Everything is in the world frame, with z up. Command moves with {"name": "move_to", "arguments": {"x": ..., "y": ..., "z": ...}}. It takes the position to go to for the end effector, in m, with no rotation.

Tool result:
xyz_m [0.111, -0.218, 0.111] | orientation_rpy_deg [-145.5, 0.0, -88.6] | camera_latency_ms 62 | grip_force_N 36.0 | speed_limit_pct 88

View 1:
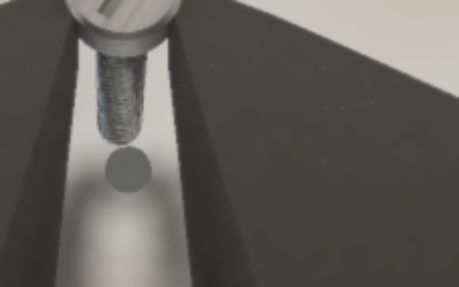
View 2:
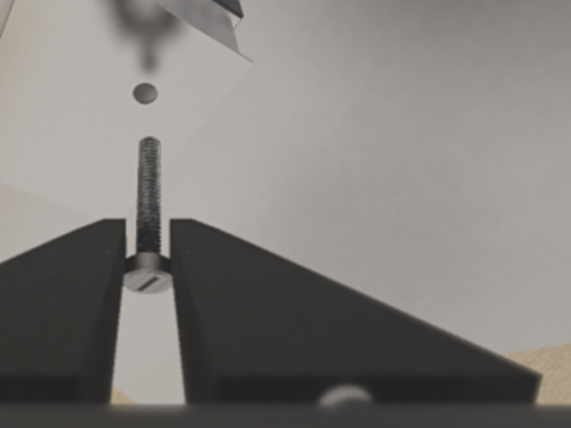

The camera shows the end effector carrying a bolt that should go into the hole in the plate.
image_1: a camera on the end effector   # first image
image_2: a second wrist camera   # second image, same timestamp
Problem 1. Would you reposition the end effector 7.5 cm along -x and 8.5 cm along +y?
{"name": "move_to", "arguments": {"x": 0.036, "y": -0.133, "z": 0.111}}
